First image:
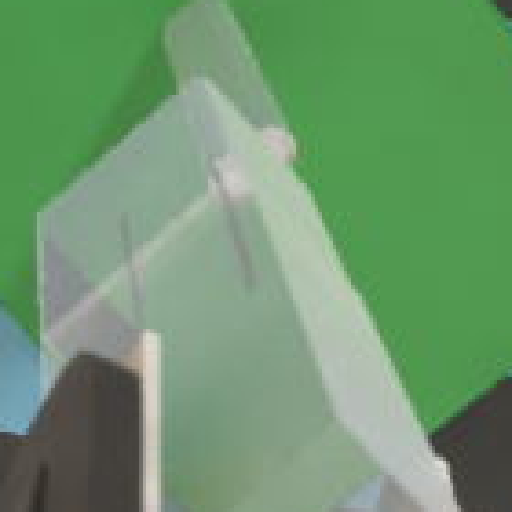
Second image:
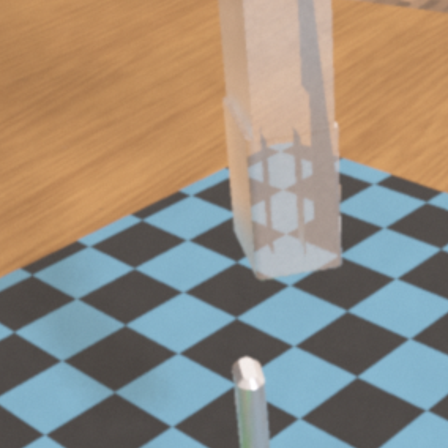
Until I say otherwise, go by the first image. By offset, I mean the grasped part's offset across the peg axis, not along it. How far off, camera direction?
6.7 mm too close to the camera.
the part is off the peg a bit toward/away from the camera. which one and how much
toward, 6.7 mm
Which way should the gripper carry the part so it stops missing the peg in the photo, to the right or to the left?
It should carry it to the right.
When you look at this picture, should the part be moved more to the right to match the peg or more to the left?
right
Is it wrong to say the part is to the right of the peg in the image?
Yes
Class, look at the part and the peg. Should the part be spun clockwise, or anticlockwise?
clockwise
